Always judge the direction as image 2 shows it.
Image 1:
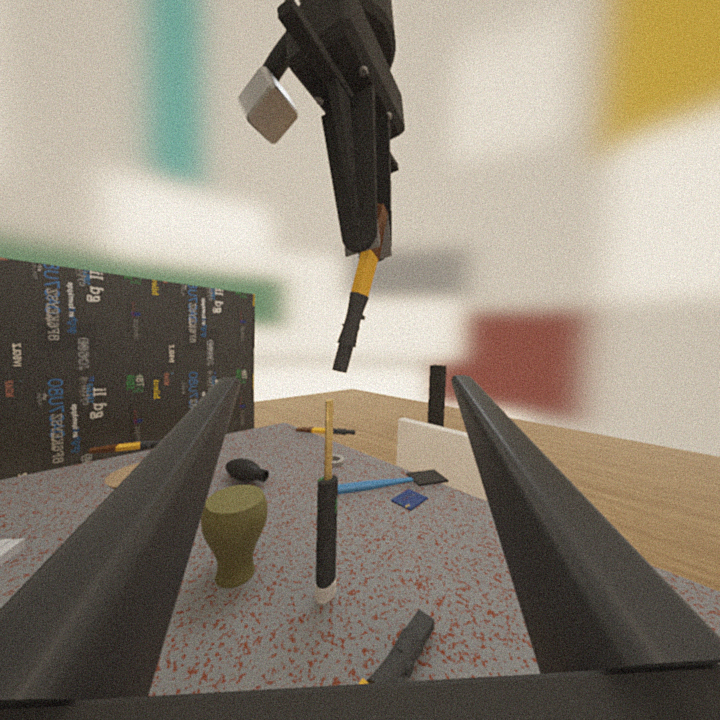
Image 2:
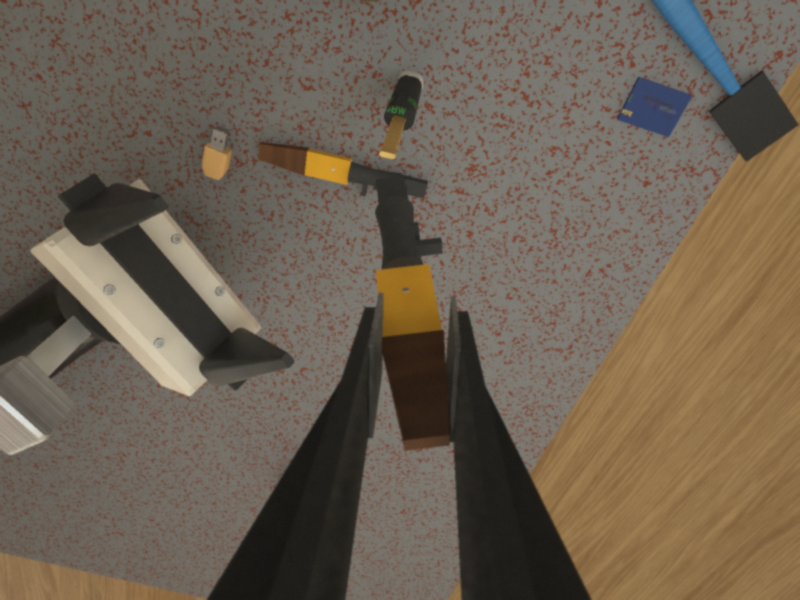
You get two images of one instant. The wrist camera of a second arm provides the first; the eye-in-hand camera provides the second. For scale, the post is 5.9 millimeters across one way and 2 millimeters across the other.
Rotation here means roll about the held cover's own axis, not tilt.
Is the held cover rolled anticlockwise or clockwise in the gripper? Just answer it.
anticlockwise
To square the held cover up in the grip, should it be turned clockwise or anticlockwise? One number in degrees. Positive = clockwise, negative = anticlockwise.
5
